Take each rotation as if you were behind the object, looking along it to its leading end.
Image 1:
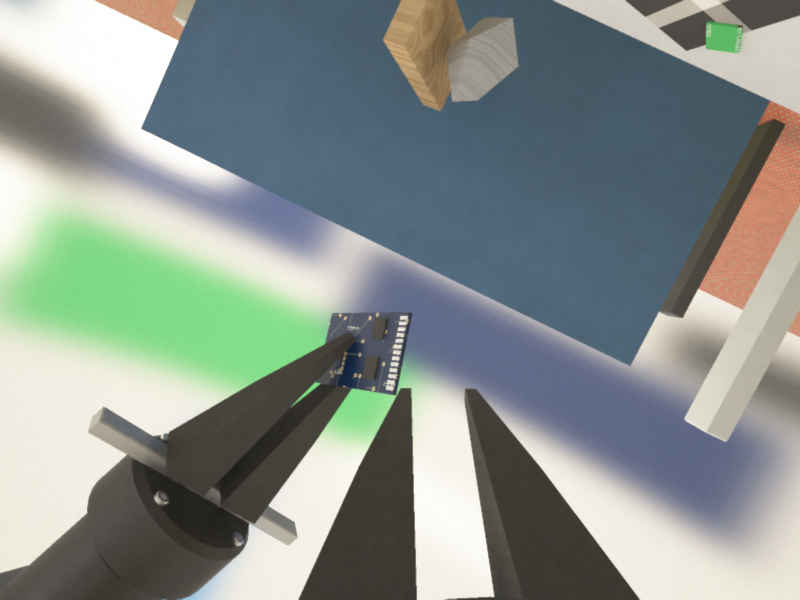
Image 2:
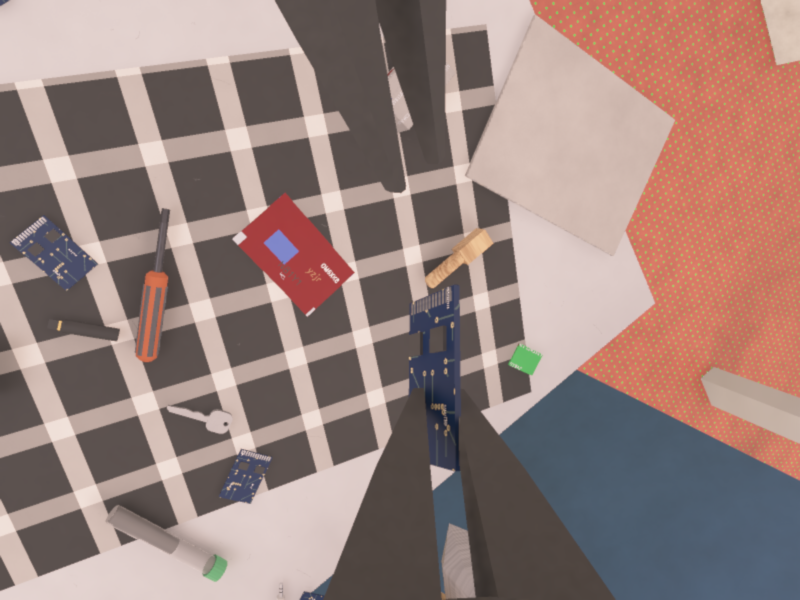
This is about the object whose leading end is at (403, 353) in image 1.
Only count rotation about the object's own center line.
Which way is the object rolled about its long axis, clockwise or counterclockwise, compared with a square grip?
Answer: clockwise
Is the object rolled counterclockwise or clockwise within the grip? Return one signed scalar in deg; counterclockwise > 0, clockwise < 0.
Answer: -23
